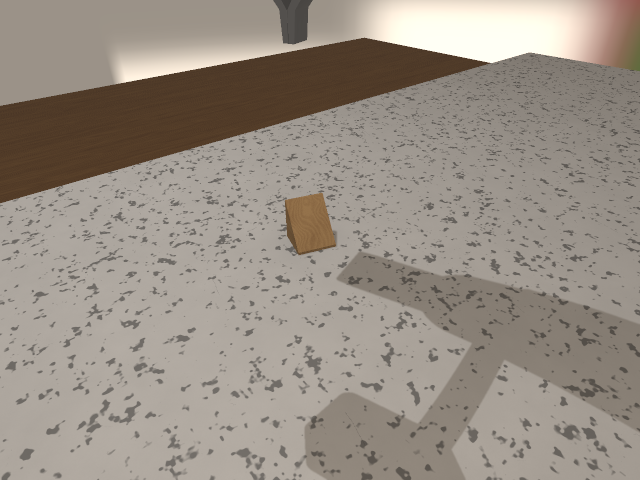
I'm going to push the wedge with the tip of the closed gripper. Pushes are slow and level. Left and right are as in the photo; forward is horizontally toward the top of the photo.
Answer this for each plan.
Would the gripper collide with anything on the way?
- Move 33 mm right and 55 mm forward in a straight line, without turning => No.
